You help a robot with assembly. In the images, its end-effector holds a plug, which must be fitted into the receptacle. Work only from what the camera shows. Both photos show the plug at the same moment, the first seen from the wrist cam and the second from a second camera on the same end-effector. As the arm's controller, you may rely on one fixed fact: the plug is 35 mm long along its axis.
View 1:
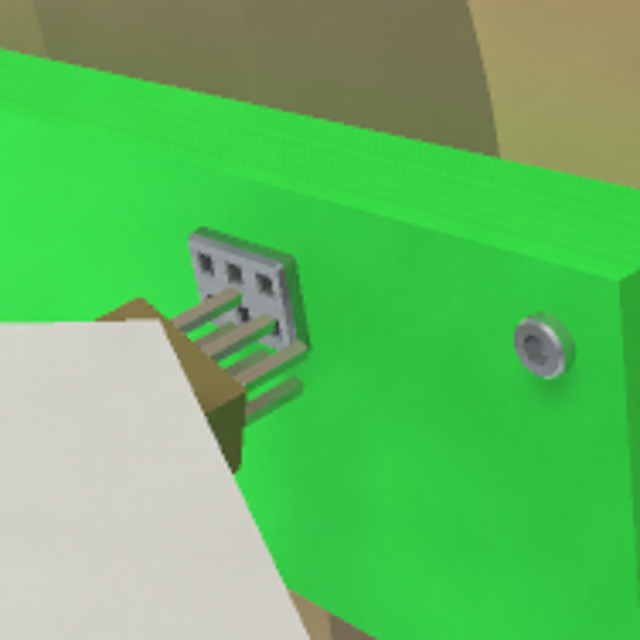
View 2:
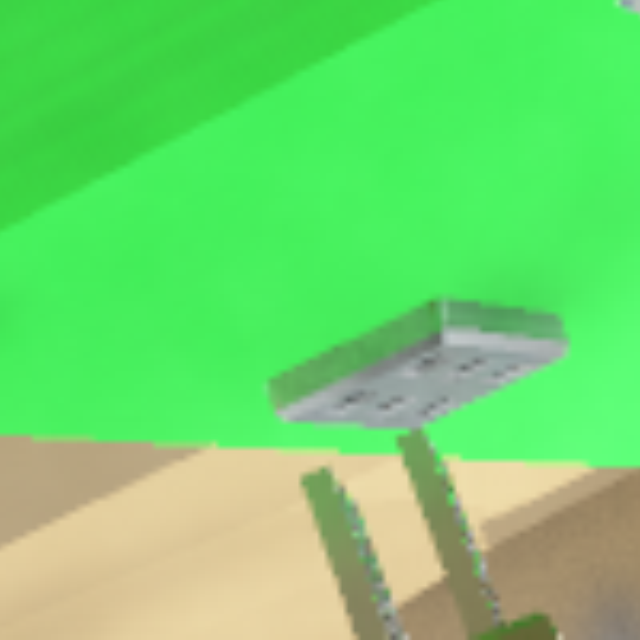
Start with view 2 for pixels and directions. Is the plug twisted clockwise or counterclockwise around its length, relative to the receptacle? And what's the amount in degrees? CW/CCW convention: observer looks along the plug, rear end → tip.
Clockwise, 22°
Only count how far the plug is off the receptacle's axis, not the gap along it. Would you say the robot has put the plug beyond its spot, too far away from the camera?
No
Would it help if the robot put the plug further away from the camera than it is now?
Yes
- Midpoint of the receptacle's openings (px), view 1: [238, 295]
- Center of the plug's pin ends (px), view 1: [268, 339]
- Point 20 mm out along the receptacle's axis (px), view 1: [20, 410]
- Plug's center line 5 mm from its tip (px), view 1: [213, 369]
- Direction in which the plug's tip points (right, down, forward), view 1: [0.82, -0.46, 0.35]
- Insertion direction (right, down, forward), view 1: [0.82, -0.45, 0.36]
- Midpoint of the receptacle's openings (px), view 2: [430, 389]
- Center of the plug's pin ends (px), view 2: [375, 471]
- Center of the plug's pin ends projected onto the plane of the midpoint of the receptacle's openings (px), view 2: [343, 379]
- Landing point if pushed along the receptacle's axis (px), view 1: [302, 320]
